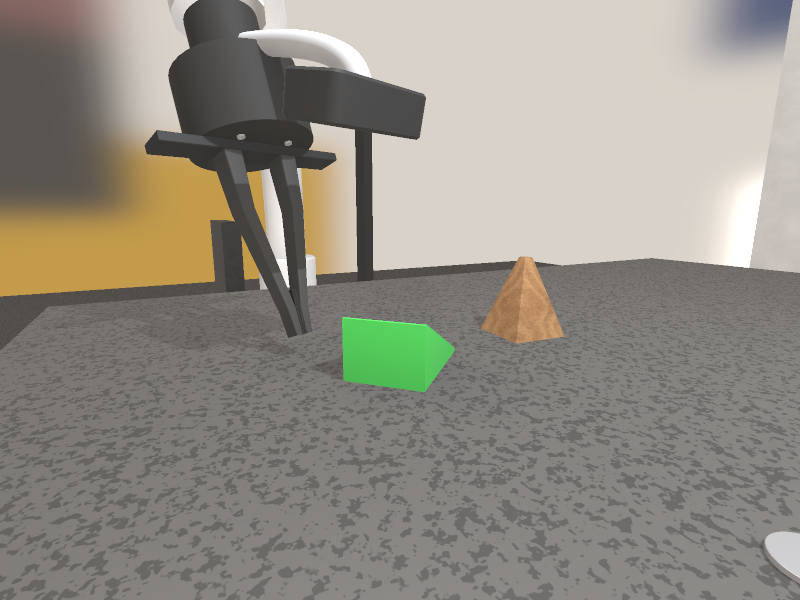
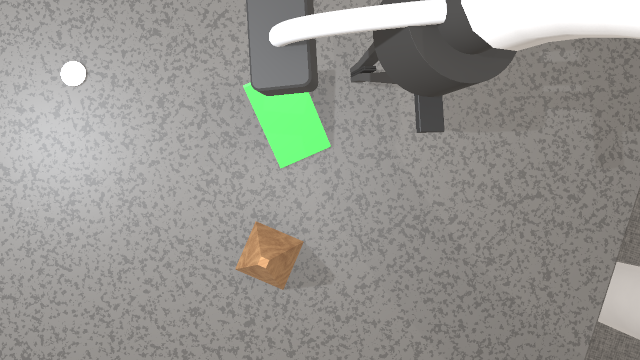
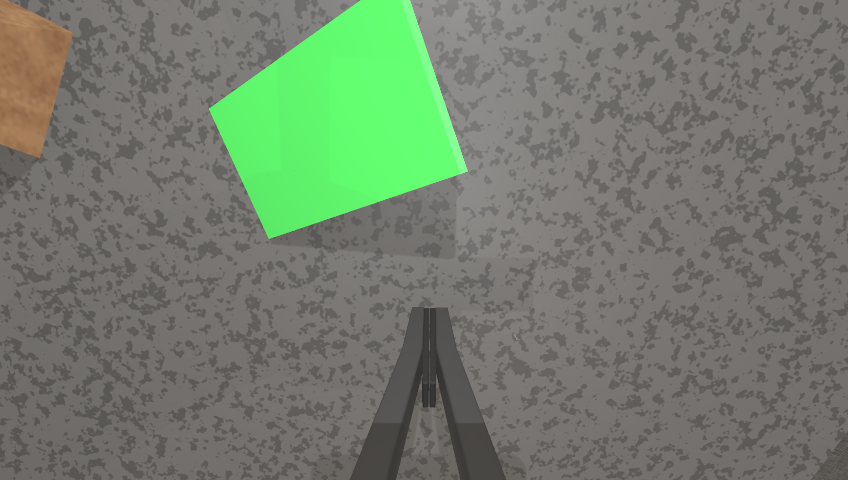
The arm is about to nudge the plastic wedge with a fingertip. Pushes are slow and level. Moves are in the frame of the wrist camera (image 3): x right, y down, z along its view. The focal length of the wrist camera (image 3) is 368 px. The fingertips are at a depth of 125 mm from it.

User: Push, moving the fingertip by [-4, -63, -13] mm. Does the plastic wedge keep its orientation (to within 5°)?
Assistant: No.

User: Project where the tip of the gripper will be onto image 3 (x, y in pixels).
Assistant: [417, 122]

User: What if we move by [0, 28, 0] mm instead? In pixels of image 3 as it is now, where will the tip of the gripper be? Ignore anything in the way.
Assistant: [429, 402]
